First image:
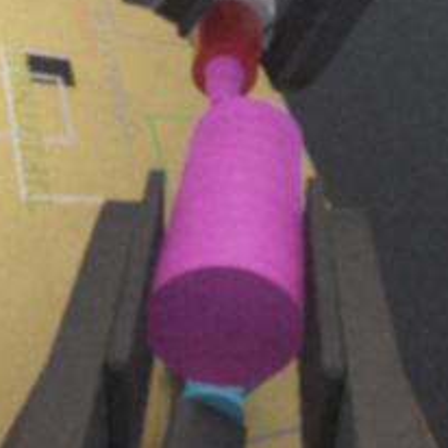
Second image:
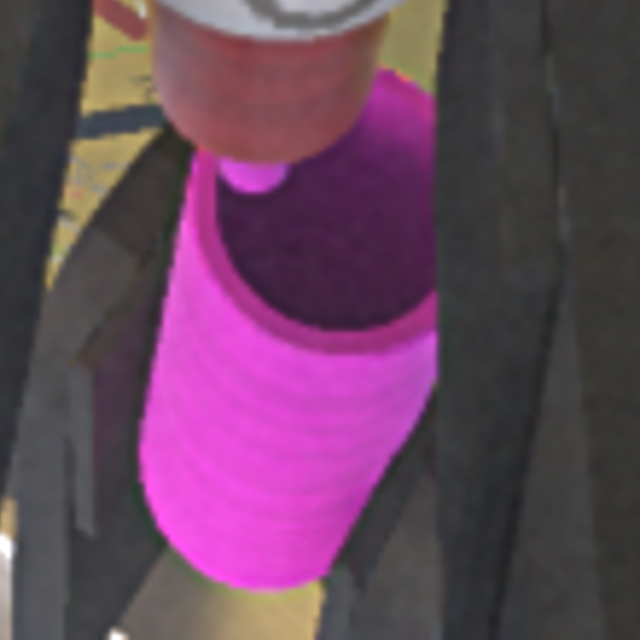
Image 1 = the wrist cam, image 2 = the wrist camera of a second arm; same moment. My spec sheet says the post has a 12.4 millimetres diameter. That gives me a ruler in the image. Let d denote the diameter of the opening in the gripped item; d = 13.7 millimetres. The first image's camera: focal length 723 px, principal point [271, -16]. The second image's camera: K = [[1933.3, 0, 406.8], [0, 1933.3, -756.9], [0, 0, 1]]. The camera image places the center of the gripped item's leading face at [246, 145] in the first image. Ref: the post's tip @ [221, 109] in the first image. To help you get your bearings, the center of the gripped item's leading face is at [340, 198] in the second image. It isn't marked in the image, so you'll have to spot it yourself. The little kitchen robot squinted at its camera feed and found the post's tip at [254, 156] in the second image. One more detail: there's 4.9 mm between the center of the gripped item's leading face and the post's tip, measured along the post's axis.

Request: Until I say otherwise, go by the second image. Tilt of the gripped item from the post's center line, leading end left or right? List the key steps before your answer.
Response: Leading end at [340, 198]
30 mm back along its center line: [274, 420]
If it were straight, that would be at [306, 414]
The difference has a component of 31.0 px left
At about 15.65 px/mm, that's 31.0 / 15.65 = 2.0 mm
Its tail end leans asin(2.0 / 30) = 4° that way, so its leading end points right
Answer: right
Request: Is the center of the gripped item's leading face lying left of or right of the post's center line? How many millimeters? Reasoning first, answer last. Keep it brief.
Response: Leading end at [340, 198], post at [254, 156]
Gap along the axis ≈ 4.9 mm
Pushed straight on, it lands at [346, 156]
Its miss has a component of 91.2 px right
Scale that way ≈ 19.02 px/mm
Offset = 91.2 / 19.02 = 4.8 mm
Answer: 4.8 mm right
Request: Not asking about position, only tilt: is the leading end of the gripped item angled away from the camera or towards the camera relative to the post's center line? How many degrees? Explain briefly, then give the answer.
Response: Leading end at [340, 198]
30 mm back along its center line: [274, 420]
If it were straight, that would be at [306, 414]
The difference has a component of 10.3 px towards the camera
At about 17.27 px/mm, that's 10.3 / 17.27 = 0.6 mm
Its tail end leans asin(0.6 / 30) = 1° that way, so its leading end points away from the camera
Answer: 1° away
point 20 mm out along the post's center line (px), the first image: [212, 198]
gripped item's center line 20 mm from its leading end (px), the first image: [234, 238]
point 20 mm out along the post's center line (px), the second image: [239, 317]
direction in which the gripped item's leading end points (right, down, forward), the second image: [0.16, -0.77, -0.61]
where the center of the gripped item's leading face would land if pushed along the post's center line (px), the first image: [246, 126]
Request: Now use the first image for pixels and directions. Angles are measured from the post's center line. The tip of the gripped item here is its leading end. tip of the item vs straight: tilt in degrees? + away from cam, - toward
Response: +3°
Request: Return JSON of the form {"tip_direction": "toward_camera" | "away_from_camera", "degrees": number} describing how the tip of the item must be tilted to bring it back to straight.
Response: {"tip_direction": "toward_camera", "degrees": 3}
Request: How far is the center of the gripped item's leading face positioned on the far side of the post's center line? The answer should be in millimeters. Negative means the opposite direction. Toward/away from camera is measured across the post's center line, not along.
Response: 2.7
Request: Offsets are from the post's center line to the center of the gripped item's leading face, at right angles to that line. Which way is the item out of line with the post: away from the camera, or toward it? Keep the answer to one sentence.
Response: It is out of line away from the camera.
